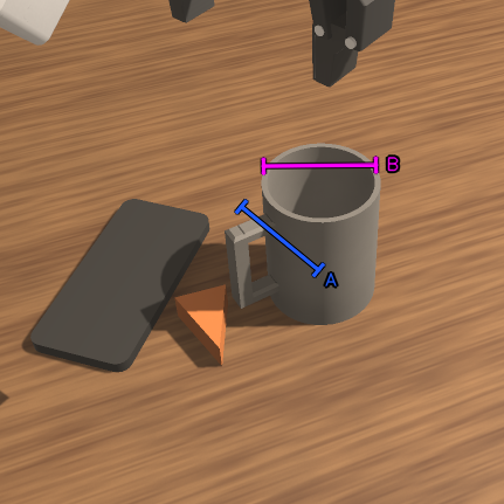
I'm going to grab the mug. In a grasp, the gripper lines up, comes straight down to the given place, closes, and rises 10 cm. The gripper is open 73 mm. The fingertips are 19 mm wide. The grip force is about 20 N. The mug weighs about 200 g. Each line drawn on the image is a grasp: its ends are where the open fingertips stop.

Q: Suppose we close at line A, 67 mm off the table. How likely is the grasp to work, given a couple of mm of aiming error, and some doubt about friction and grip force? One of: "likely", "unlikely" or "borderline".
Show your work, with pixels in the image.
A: Open fingertips: (241, 206) and (318, 269)
Way in: clear.
The fingers overlap it by 26 mm from their tips.
Width at the pads: 49 mm
Once gripped, the pads press on it head-on.
Weight: about 200 g
Center of mass: (313, 245), 26 mm horizontally from the middle of where it's gripped
The pads can hold that.
Answer: likely
